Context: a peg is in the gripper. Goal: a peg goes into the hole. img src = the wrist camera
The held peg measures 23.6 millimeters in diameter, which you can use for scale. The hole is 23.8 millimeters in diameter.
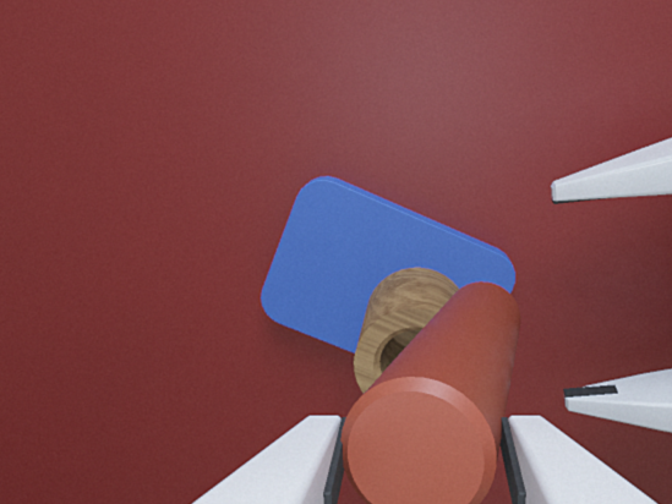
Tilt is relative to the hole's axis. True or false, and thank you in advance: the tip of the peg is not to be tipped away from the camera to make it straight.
True
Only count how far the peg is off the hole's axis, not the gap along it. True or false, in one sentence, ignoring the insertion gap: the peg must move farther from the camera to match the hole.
True, it must move farther from the camera.
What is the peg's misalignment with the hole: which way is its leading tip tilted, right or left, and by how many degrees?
Right, 10 degrees
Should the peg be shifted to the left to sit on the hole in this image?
Yes
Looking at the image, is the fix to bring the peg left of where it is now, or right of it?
The fix is to bring it left.
